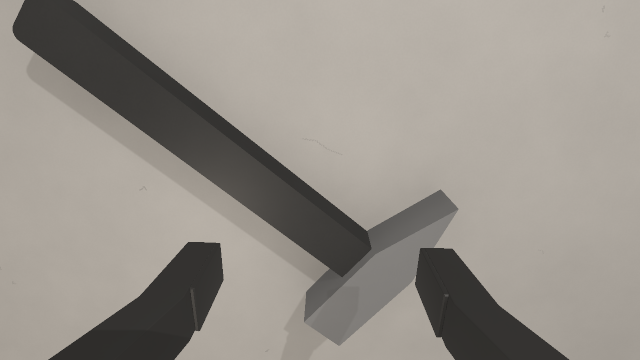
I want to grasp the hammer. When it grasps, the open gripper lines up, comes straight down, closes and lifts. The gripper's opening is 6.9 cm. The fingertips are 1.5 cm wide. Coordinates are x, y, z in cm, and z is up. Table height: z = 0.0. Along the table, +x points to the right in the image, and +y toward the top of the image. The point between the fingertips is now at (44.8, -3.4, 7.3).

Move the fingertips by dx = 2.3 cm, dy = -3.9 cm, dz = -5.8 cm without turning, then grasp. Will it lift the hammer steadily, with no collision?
Yes.

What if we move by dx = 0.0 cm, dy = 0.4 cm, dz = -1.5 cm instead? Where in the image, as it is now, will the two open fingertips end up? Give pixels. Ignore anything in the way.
(232, 231) and (407, 235)

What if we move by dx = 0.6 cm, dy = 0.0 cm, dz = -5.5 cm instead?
(266, 200) and (401, 203)
